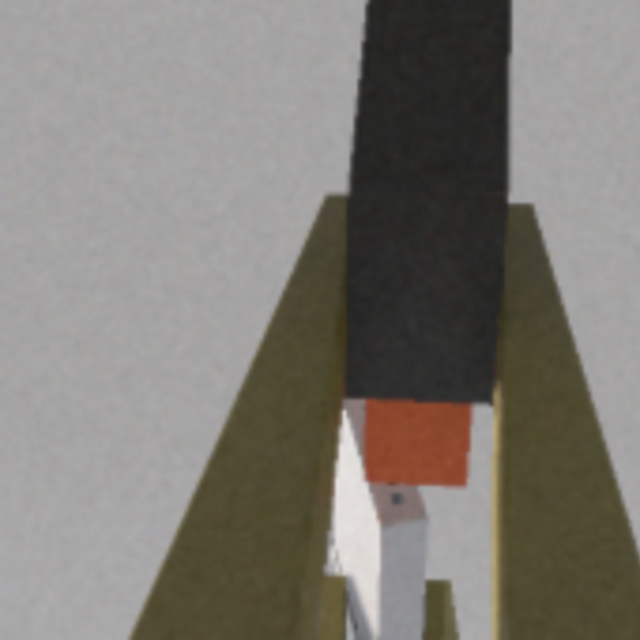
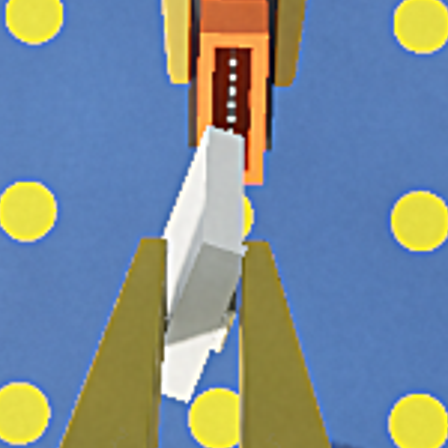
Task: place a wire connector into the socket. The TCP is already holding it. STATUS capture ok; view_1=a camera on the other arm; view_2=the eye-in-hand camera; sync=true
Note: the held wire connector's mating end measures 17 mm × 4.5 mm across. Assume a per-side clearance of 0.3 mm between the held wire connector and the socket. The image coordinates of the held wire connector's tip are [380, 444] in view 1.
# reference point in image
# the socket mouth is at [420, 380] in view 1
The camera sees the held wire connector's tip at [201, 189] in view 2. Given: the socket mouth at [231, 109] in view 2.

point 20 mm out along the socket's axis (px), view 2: [230, 181]
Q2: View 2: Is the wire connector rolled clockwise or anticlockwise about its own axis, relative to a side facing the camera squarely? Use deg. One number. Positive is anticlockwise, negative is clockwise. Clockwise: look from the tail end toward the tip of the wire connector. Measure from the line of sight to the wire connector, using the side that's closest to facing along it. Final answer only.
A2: -17
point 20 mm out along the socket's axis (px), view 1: [414, 516]
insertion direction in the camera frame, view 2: [0.02, -0.31, 0.95]
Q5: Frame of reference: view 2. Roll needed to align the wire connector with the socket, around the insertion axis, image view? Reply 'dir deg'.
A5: ccw 18
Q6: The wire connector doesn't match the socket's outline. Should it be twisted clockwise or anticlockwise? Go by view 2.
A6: anticlockwise
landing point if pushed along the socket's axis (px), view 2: [203, 136]
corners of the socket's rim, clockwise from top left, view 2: [213, 46], [253, 47], [249, 171], [209, 170]
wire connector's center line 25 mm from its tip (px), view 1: [376, 597]
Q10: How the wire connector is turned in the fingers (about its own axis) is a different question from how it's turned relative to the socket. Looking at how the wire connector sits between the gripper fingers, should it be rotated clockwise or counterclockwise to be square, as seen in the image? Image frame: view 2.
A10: Counterclockwise
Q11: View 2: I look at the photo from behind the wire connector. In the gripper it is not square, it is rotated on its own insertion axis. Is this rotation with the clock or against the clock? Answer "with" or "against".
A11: with
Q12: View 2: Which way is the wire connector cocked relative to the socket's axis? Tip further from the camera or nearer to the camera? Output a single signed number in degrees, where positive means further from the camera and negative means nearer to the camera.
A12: 0
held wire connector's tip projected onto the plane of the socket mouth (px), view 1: [383, 342]
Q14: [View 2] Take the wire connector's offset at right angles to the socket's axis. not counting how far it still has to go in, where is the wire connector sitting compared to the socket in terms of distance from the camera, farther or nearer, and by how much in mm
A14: farther, 3.9 mm
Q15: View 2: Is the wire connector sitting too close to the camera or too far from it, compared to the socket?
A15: Too far
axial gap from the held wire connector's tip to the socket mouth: 14.8 mm
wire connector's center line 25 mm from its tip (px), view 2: [196, 300]
